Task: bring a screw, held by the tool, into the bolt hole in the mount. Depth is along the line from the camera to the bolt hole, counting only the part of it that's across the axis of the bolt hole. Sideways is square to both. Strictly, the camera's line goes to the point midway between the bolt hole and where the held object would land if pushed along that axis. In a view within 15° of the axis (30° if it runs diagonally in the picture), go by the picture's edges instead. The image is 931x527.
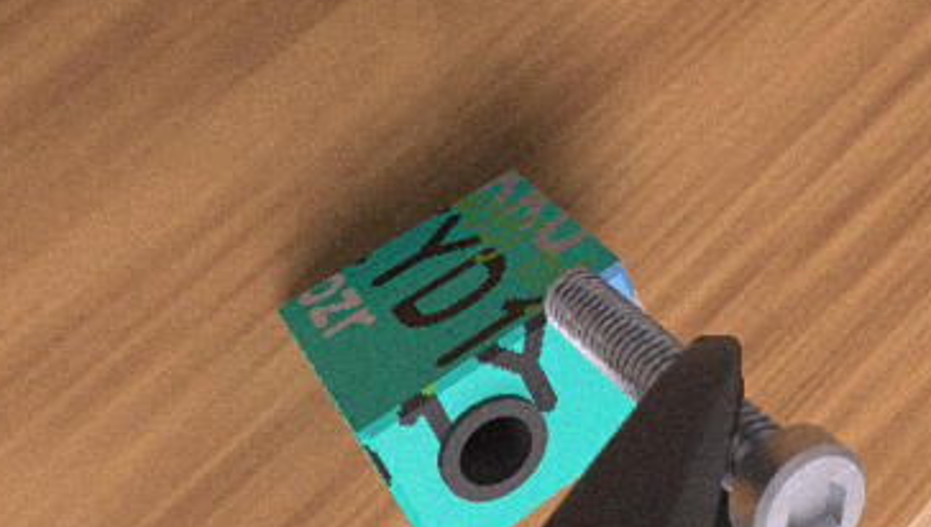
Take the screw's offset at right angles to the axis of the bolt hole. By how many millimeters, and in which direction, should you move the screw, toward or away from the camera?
11 mm away from the camera

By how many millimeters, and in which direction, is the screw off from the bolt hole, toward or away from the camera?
11 mm toward the camera

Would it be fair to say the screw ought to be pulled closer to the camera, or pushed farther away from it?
pushed

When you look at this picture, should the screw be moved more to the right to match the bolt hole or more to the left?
left

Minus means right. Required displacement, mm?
18 mm

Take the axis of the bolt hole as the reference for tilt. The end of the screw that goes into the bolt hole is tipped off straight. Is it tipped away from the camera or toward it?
away
